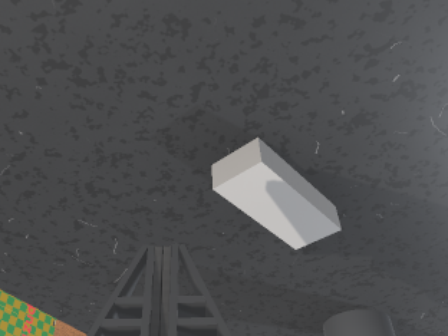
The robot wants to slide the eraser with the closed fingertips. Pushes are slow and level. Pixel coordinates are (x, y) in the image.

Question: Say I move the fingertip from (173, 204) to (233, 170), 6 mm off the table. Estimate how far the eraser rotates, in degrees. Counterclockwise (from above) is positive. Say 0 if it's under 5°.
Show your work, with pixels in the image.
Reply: In the image, it goes mostly right.
The center of mass is at (278, 198).
The push's line passes above the center of mass.
Pushing right, above the center of mass, turns it clockwise.
Answer: -23
